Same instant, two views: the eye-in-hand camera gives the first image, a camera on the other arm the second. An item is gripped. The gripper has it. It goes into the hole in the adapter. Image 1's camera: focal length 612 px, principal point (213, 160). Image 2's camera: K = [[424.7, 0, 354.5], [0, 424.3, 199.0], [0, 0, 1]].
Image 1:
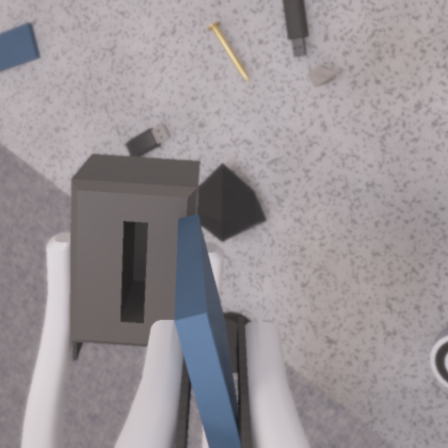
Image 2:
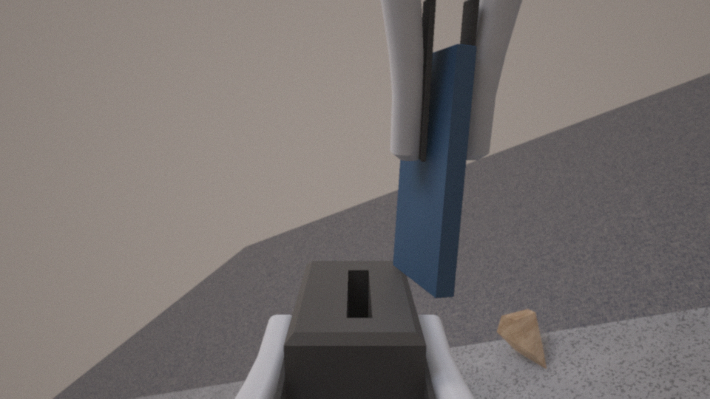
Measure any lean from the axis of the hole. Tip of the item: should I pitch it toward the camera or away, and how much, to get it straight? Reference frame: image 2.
Away, 6°
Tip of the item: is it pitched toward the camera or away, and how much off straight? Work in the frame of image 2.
Toward, 6°
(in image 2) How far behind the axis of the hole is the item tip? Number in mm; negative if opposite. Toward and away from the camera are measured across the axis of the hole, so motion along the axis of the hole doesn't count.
6.0
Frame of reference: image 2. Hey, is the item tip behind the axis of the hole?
Yes
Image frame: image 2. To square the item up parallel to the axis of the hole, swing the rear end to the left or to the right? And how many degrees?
3 degrees left
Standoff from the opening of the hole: 1.7 mm
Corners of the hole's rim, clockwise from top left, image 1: (123, 220), (148, 222), (143, 323), (120, 321)
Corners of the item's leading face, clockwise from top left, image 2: (392, 265), (408, 264), (453, 297), (435, 298)
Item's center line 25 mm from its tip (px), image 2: (426, 200)
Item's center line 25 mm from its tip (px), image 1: (204, 301)
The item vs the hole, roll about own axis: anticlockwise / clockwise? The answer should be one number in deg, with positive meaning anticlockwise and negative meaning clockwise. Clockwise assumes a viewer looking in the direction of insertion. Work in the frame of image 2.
17
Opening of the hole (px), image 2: (358, 291)
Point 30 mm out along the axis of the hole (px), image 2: (359, 194)
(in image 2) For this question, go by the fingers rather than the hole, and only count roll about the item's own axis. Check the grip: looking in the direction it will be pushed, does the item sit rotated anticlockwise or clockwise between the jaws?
It sits rotated anticlockwise between the jaws.
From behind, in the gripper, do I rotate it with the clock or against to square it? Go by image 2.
with
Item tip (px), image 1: (201, 266)
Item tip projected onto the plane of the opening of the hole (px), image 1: (201, 264)
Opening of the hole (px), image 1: (133, 273)
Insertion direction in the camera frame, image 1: [0.01, -0.26, 0.97]
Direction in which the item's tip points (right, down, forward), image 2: [-0.05, 0.99, 0.15]
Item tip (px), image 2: (420, 279)
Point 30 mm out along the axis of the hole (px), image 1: (116, 328)
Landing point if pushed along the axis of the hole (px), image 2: (420, 284)
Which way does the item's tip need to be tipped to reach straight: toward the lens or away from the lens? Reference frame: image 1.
Toward the lens, by 6°.
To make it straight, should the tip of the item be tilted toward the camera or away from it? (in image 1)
The tip should be tilted 6° toward the camera.
